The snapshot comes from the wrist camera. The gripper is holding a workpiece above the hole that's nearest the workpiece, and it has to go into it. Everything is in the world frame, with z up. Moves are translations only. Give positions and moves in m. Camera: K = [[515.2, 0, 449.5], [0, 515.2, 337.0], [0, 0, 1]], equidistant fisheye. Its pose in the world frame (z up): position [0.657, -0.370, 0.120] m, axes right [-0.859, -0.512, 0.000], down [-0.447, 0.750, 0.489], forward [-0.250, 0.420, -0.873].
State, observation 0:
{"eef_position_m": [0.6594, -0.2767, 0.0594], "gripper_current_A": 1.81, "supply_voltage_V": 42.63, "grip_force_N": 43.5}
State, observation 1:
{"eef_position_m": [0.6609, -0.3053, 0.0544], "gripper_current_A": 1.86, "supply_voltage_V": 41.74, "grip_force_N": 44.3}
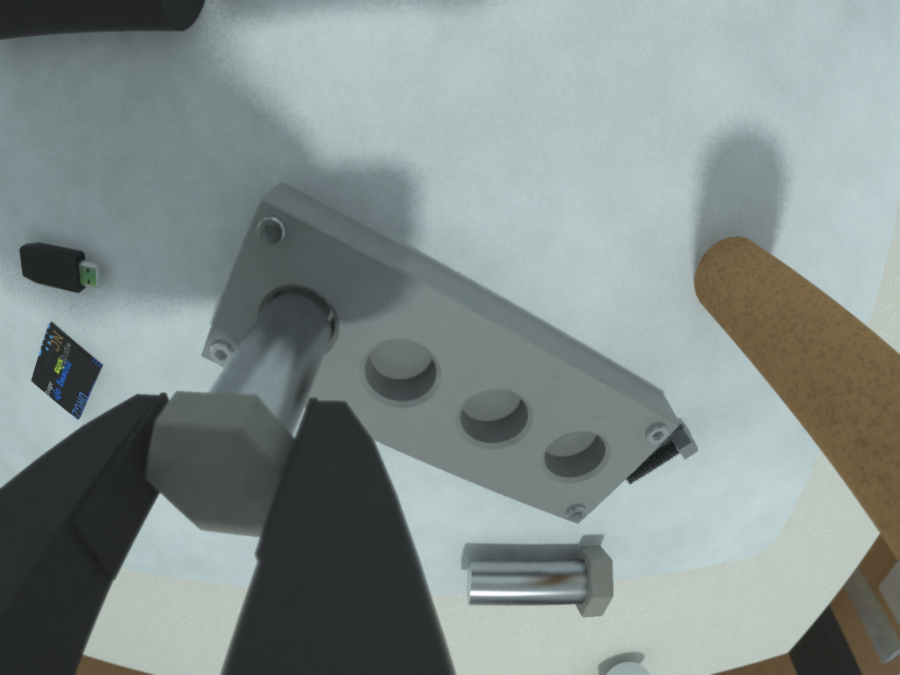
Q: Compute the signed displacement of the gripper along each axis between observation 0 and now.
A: [0.0015, -0.0286, -0.0050]
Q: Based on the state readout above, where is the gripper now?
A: [0.6609, -0.3053, 0.0544]
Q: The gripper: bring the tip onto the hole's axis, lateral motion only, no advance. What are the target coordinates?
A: [0.6609, -0.3054, 0.0544]
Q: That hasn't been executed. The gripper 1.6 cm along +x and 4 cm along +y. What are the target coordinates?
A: [0.6769, -0.2653, 0.0544]
